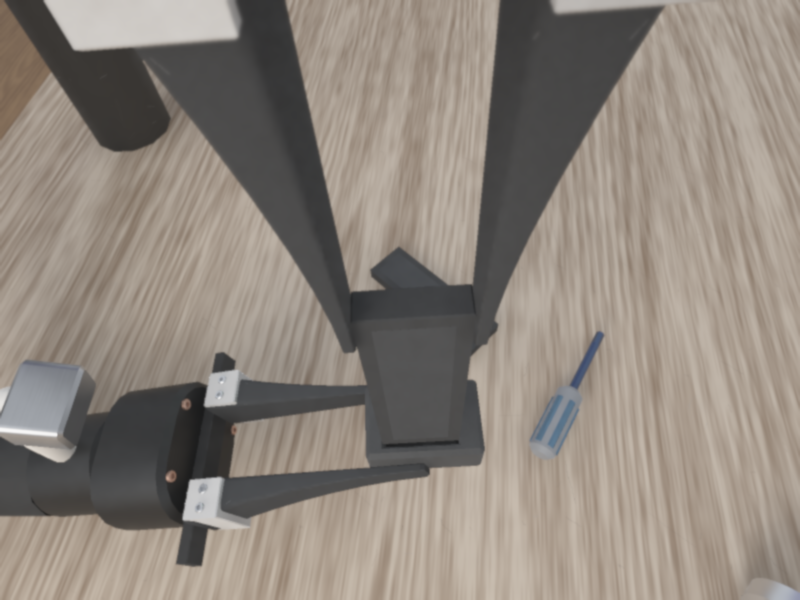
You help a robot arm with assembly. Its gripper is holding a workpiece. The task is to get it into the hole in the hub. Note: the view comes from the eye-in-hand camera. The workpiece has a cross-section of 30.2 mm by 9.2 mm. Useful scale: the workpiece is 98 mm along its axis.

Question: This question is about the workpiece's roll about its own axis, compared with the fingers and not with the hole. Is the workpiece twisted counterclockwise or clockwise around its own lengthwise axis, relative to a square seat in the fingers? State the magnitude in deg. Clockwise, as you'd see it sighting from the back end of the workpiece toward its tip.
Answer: 0 deg
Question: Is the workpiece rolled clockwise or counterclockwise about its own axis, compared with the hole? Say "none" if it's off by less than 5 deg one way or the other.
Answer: none
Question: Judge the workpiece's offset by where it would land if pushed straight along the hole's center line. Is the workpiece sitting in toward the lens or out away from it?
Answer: in
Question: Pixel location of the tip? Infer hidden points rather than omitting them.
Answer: (420, 430)
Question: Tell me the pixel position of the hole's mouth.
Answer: (420, 433)
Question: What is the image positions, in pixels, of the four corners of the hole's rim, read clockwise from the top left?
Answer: (382, 423), (456, 418), (459, 443), (383, 447)
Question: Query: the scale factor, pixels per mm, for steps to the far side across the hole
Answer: 2.4
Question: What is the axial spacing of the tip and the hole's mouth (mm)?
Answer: 10
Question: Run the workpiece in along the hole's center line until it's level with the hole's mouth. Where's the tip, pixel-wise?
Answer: (420, 438)
